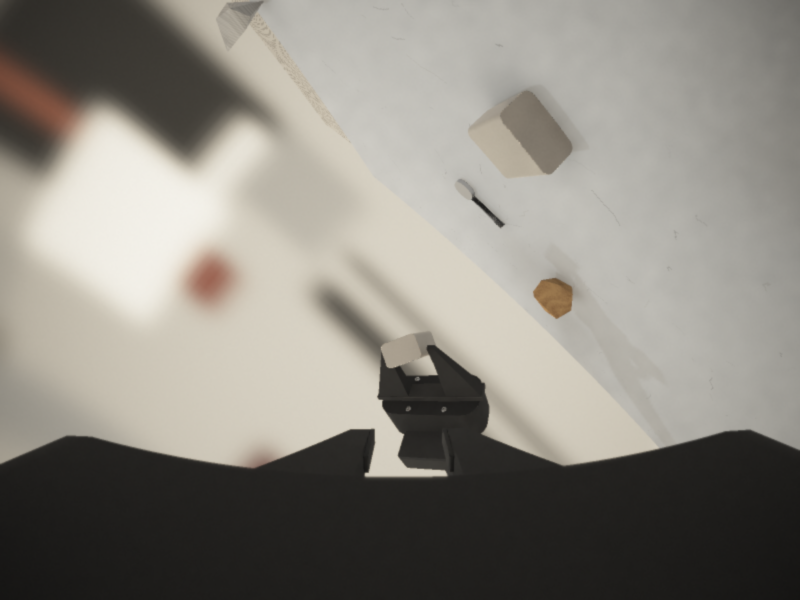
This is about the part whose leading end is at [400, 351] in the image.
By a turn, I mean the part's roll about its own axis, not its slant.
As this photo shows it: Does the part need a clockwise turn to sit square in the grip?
yes
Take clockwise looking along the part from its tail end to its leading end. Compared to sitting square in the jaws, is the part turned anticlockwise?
no
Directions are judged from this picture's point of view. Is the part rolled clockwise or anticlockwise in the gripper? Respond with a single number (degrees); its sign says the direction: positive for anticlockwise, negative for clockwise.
16
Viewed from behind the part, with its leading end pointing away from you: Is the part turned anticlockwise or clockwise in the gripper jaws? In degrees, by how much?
clockwise, 16°
